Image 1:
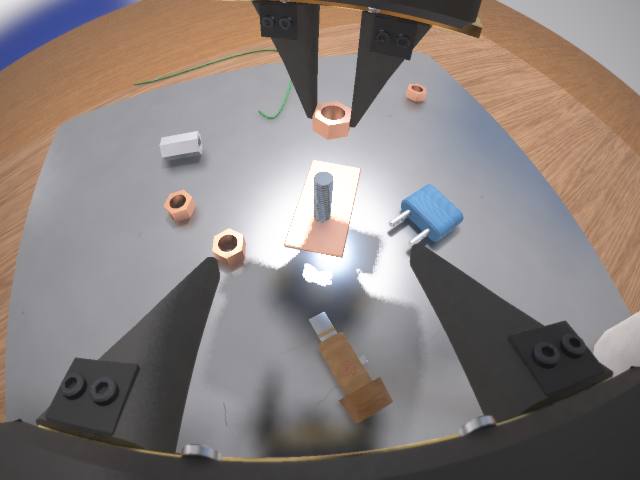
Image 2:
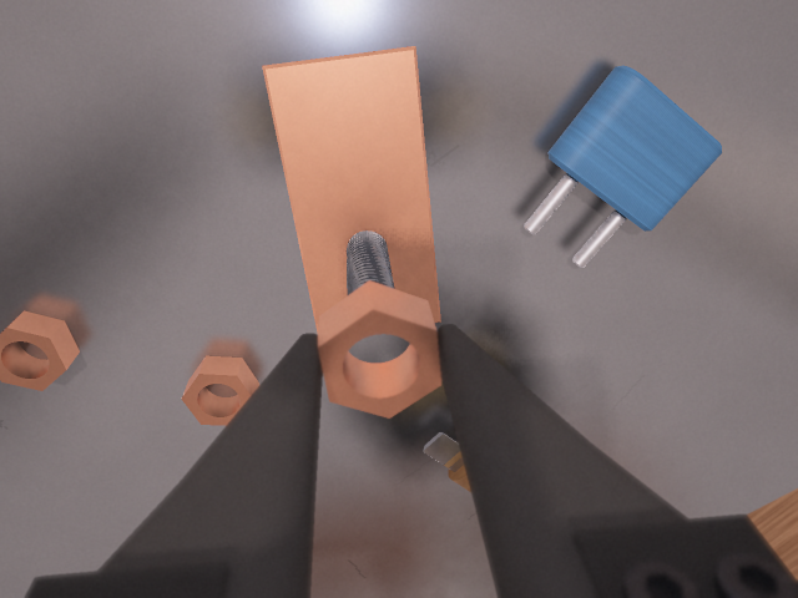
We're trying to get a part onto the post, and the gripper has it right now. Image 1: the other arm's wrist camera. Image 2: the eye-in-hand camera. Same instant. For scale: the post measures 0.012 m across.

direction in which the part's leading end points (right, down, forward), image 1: [-0.04, 0.52, 0.85]
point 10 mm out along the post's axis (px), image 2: (374, 332)
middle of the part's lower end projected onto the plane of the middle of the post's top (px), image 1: (329, 165)
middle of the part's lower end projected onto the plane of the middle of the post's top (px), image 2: (370, 266)
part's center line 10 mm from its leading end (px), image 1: (333, 112)
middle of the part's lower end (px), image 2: (377, 334)
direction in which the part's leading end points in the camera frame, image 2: [-0.10, -0.48, 0.87]
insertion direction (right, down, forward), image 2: [-0.08, -0.46, 0.88]
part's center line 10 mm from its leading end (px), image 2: (381, 366)
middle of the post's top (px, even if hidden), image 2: (372, 310)
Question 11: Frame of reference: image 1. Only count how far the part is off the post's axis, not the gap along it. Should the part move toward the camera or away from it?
toward
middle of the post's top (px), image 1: (323, 177)
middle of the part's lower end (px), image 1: (332, 127)
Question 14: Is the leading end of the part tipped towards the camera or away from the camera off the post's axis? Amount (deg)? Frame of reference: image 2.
towards, 1°
